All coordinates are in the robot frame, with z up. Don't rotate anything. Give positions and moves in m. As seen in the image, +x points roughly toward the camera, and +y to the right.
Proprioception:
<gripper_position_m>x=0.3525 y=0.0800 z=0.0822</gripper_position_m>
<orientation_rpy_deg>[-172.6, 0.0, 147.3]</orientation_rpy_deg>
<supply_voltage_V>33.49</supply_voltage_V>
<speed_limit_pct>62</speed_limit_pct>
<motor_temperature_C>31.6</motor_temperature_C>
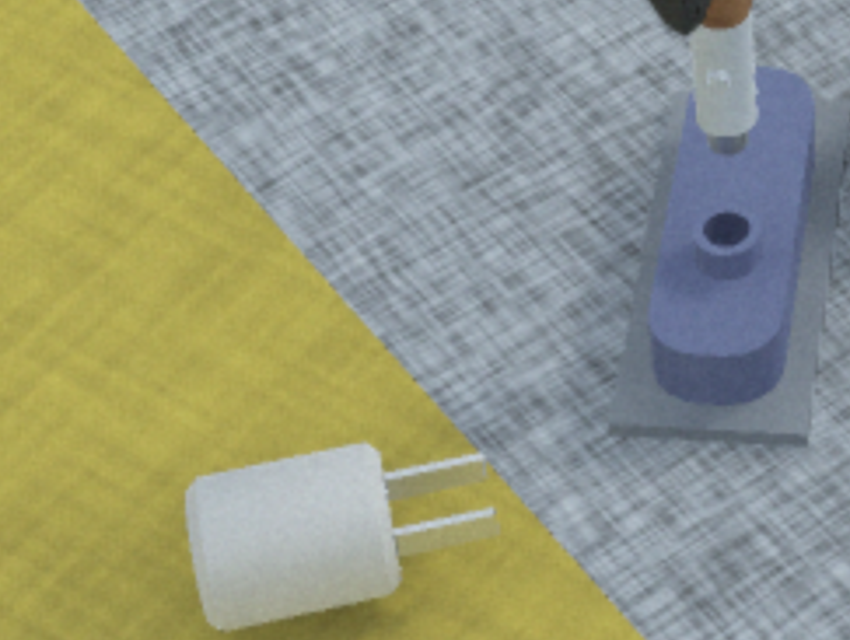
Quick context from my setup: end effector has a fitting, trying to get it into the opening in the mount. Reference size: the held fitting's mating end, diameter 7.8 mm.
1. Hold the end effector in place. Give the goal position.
x=0.3525 y=0.0800 z=0.0822
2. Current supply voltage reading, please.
33.49 V
